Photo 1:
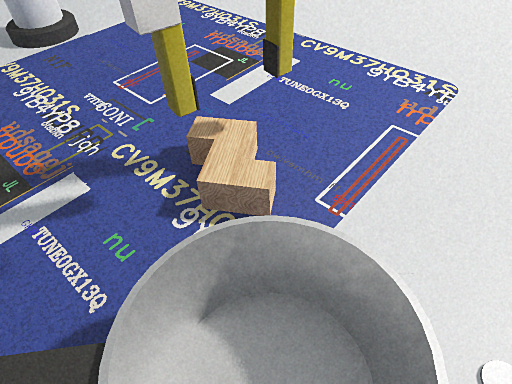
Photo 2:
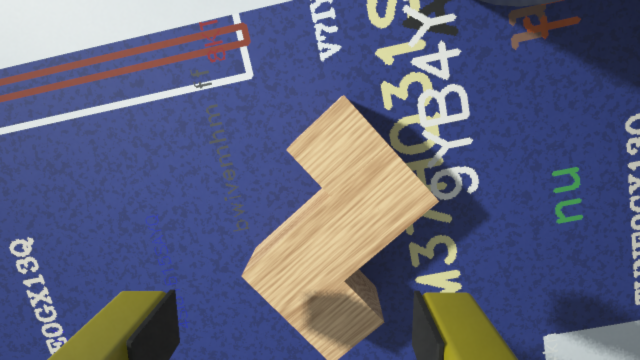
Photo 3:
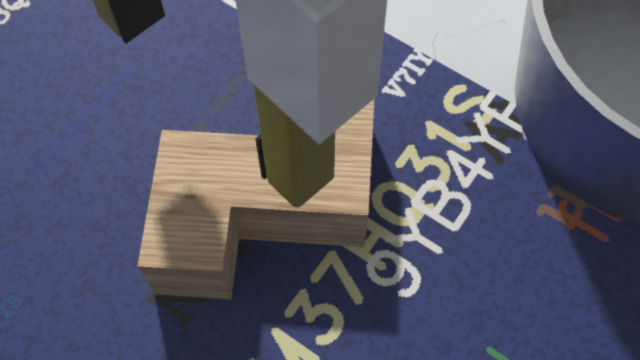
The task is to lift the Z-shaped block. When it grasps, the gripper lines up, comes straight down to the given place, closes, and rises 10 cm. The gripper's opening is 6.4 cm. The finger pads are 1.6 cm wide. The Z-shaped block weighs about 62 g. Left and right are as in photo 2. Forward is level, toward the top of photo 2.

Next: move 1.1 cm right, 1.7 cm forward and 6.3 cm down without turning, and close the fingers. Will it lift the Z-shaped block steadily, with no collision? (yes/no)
no

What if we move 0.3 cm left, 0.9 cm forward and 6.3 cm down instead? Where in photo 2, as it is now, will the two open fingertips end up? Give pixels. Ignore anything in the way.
(225, 216) and (375, 216)

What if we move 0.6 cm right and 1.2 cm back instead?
(202, 355) and (431, 357)
